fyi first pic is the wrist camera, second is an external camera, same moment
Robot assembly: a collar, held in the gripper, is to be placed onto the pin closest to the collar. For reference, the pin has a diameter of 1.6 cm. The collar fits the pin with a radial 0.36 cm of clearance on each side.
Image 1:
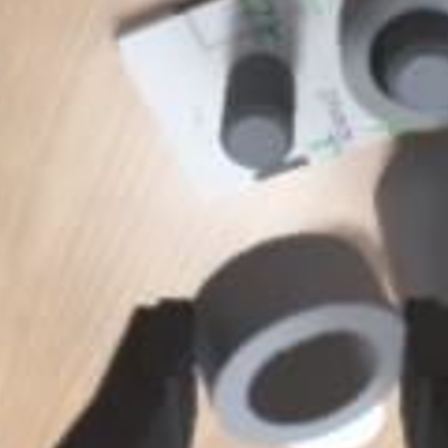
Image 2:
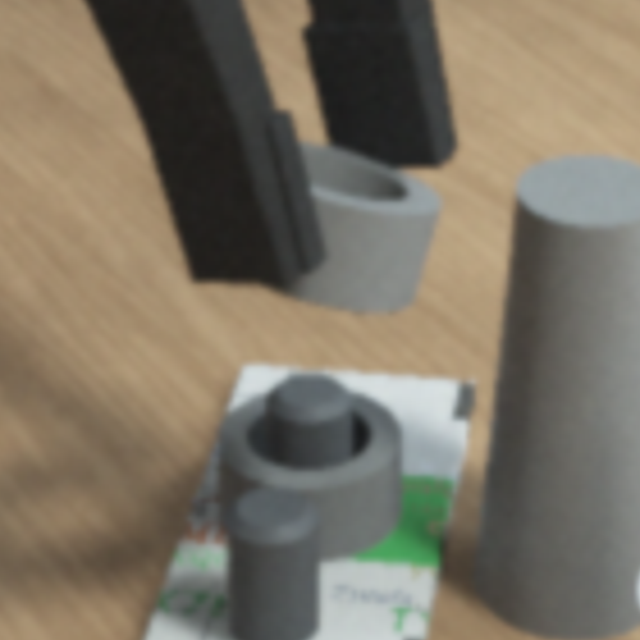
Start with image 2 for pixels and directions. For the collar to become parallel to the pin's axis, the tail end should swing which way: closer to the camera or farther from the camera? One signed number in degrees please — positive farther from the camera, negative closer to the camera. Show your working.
If it were straight, the collar would be seen about 60° from end-on
It's seen about 73° from end-on
Its tail end leans 73 - 60 = 13° farther from the camera, so its leading end points closer to the camera
Final answer: -13
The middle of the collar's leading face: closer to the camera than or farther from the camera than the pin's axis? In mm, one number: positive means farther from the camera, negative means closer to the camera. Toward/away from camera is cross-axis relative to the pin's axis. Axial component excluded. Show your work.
Image 2: leading end at (312, 272), pin at (272, 506)
Image 1: leading end at (280, 306), pin at (256, 142)
Let g be the gap along the axis, d the offset away from image 2's camera, and s the offset to the right in image 2
s ≈ 7.4 mm
In image 2 it looks 37.5 mm out along the axis: 0.81 g + 0.58 d - 0.01 s = 37.5
In image 1 it looks 27.6 mm out along the axis: 0.53 g - 0.52 d + 0.68 s = 27.6
Solving: g = 44.8 mm, d = 2.2 mm
Final answer: 2.2
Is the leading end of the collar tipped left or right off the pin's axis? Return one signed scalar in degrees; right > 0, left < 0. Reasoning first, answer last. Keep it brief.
Leading end at (312, 272)
10 mm back along its center line: (328, 215)
If it were straight, that would be at (312, 219)
The difference has a component of 16.9 px right
At about 6.25 px/mm, that's 16.9 / 6.25 = 2.7 mm
Its tail end leans asin(2.7 / 10) = 16° that way, so its leading end points left
Final answer: -16
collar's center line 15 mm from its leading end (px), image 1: (310, 371)
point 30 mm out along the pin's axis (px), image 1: (251, 230)
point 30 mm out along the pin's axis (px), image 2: (268, 357)
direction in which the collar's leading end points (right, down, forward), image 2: [-0.29, 0.93, 0.24]
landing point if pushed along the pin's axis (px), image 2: (315, 499)
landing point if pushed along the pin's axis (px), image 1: (283, 163)
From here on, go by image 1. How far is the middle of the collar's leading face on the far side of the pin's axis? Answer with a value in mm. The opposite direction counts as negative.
4.9
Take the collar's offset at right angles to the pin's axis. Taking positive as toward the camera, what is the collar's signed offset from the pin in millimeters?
-4.9 mm
